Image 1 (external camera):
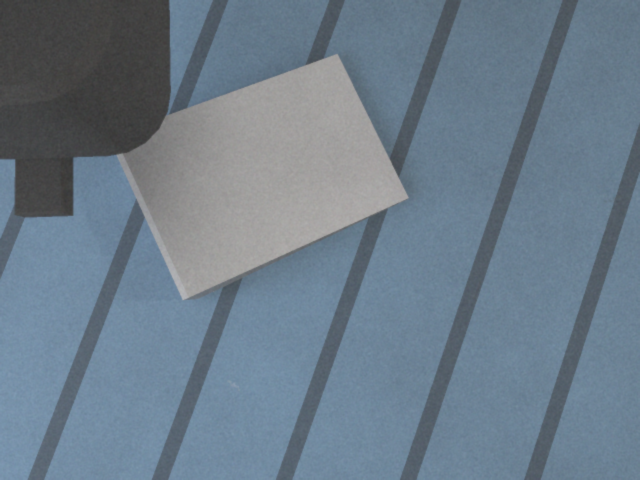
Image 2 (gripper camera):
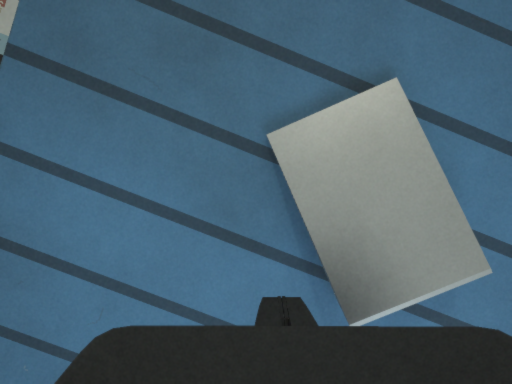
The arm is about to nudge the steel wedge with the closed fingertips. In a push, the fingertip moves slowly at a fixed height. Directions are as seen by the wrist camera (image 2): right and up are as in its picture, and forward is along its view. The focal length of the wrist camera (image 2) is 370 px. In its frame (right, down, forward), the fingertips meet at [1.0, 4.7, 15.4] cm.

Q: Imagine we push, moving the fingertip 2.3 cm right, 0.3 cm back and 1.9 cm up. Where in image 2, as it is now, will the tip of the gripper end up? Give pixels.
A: [338, 260]

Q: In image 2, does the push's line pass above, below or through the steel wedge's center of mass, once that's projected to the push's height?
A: Through it

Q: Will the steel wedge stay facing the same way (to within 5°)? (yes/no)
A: yes
